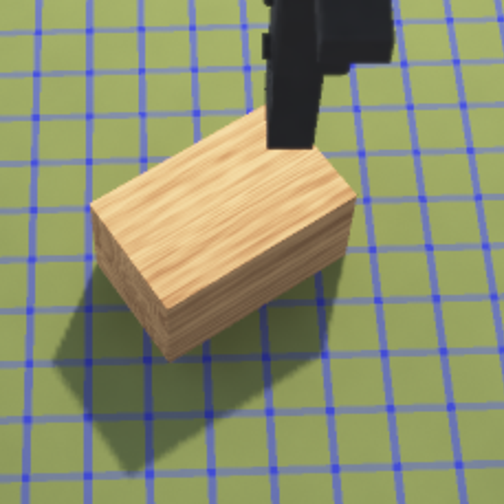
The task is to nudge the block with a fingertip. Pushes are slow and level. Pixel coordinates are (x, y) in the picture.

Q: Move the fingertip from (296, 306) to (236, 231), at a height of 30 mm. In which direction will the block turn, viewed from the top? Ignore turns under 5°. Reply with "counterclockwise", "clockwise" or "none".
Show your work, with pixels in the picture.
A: In the picture, it goes mostly up.
The center of mass is at (222, 230). Projected to the push's height, it's at (222, 214).
The push's line passes through the center of mass.
Pushing up, through the center of mass, slides it with almost no turn.
Answer: none
